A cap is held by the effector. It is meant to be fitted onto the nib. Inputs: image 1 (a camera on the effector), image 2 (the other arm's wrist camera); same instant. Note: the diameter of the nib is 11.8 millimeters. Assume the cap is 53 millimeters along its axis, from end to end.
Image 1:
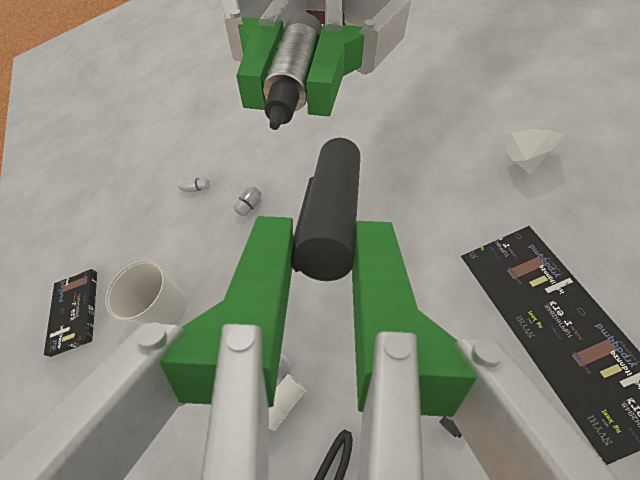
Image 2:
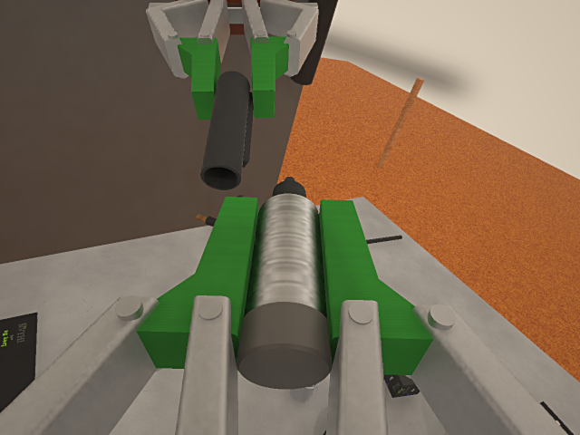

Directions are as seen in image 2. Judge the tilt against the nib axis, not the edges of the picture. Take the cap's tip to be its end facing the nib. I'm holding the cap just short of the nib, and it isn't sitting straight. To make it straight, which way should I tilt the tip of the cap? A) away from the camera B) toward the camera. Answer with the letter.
B
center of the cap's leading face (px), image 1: (339, 156)
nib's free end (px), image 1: (274, 126)
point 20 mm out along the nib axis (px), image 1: (260, 166)
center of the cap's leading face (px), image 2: (220, 178)
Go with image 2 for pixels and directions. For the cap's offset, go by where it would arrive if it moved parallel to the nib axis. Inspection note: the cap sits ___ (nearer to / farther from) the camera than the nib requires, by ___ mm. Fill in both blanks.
Farther from, 9.2 mm
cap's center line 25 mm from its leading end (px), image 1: (333, 195)
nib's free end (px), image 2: (289, 180)
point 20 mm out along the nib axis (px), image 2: (290, 151)
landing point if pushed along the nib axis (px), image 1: (342, 143)
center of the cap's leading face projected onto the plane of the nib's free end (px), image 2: (217, 189)
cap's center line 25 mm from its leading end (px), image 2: (227, 130)
